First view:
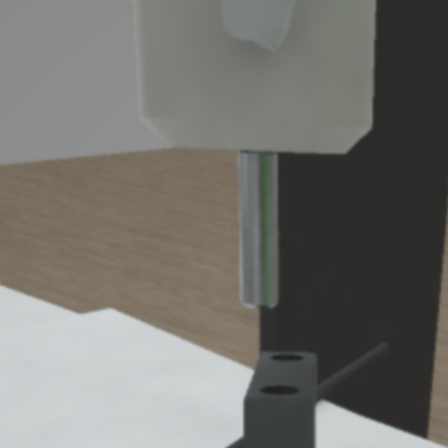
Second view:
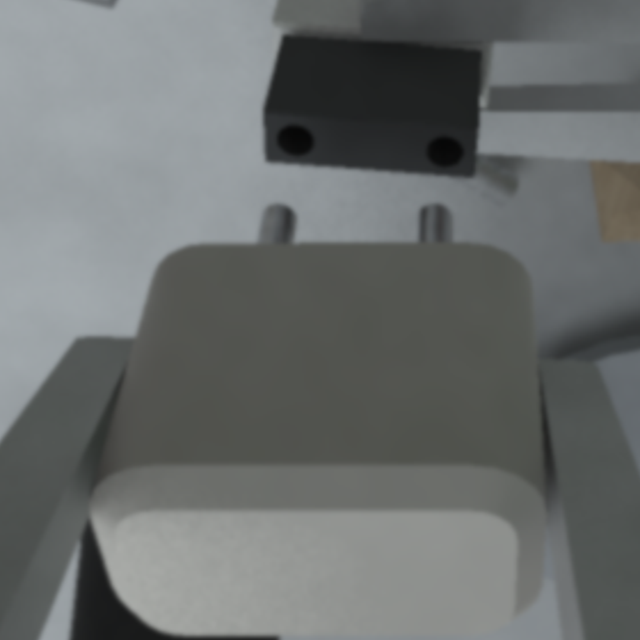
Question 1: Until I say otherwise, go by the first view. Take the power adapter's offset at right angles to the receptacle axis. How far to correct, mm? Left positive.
-3.1 mm

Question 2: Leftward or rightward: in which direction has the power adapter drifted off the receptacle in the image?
Leftward

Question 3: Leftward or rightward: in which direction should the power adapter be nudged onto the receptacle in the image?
Rightward

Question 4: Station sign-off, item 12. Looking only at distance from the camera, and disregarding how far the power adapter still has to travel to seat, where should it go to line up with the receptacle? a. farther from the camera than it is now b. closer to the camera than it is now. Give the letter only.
b

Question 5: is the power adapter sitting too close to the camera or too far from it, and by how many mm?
too far from the camera, 0.9 mm

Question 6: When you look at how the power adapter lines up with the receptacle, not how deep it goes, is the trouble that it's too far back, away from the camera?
Yes

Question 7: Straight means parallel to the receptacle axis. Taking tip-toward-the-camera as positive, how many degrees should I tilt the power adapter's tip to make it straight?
1.6 degrees

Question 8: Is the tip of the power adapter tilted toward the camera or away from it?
away

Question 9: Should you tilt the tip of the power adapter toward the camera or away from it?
toward
